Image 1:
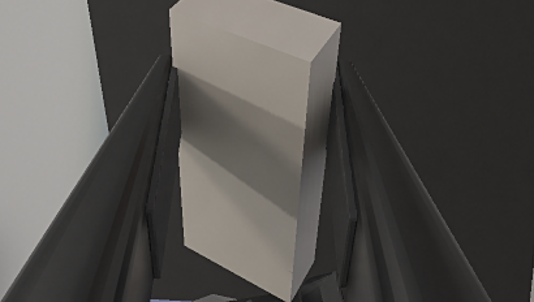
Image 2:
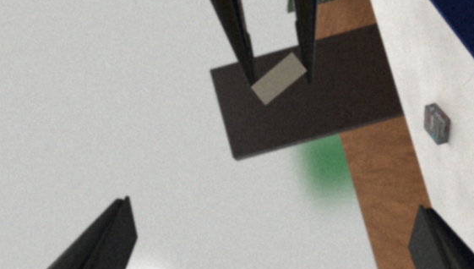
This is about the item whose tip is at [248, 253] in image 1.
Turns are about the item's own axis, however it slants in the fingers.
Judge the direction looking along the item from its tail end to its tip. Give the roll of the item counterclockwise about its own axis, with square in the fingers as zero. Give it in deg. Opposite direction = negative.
-28.6
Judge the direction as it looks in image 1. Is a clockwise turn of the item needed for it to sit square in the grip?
no
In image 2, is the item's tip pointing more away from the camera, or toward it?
toward
